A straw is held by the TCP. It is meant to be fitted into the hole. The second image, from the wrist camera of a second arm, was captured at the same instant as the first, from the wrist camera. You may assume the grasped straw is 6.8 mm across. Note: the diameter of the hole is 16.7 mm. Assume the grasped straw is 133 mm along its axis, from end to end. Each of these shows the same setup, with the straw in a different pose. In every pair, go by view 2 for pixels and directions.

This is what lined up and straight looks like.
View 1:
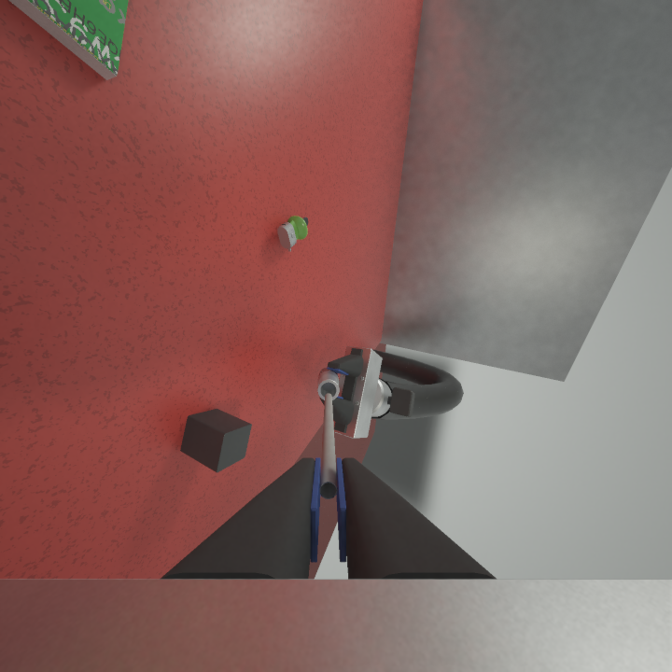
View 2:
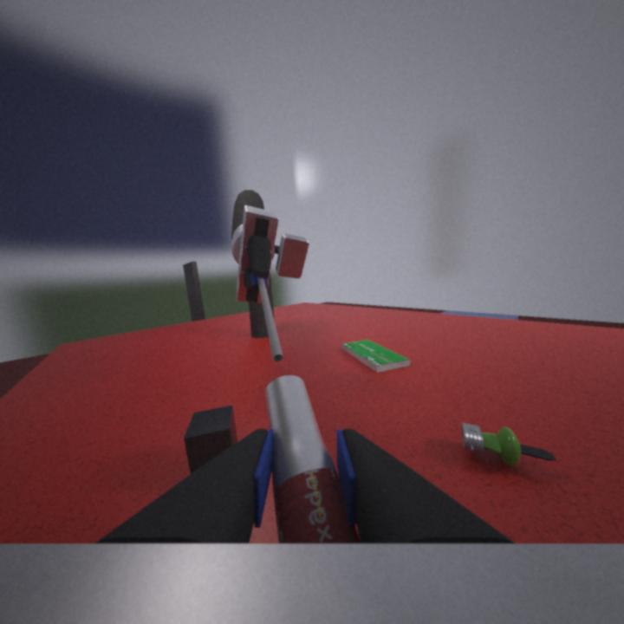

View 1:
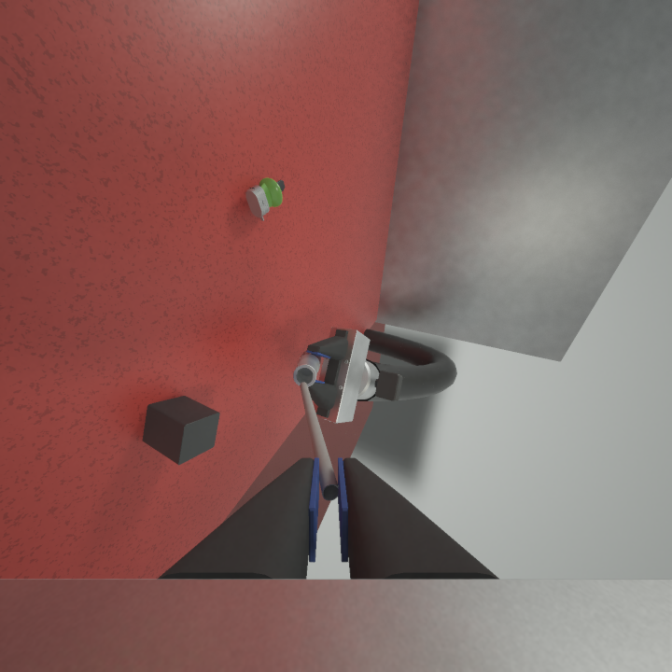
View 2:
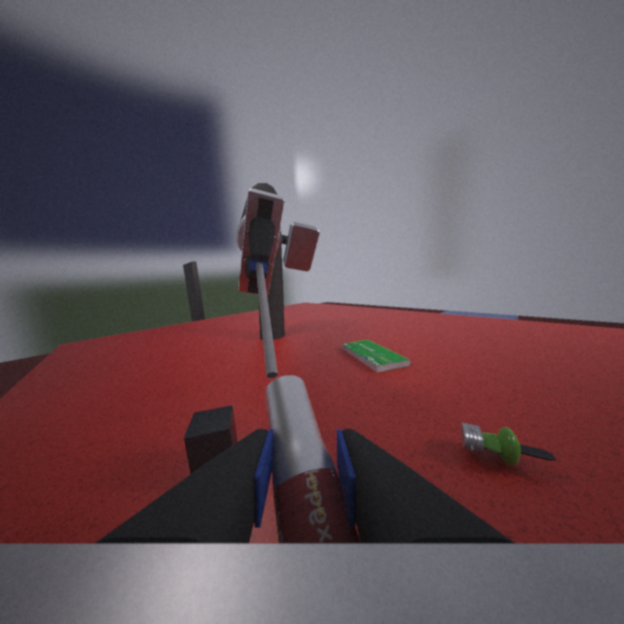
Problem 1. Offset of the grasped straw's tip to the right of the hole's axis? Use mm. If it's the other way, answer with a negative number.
-5.8
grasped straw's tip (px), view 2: (272, 375)
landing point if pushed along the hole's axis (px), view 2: (274, 389)

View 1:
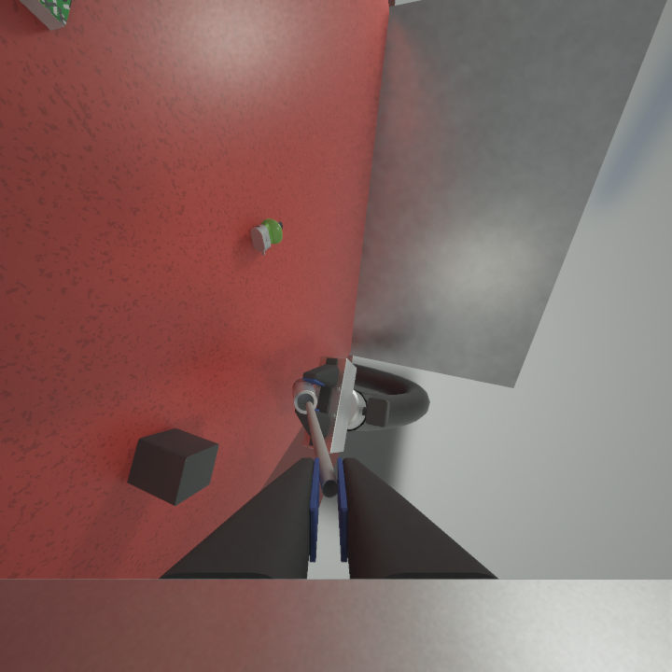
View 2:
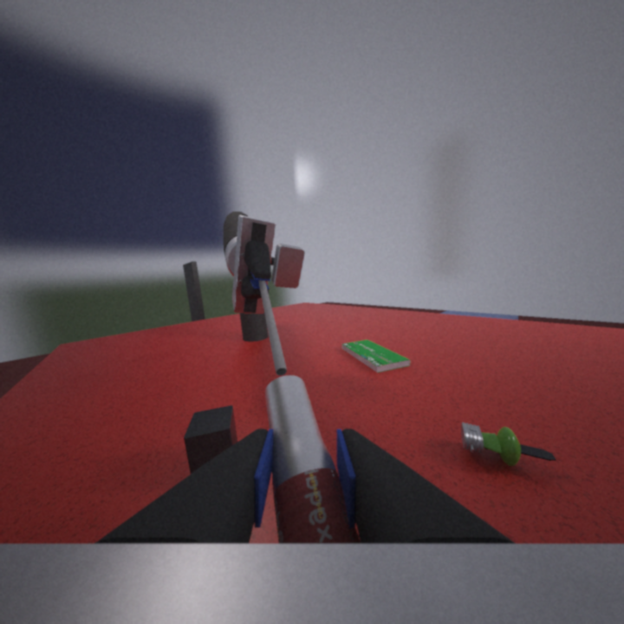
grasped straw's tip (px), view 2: (281, 371)
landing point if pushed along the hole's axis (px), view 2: (284, 385)
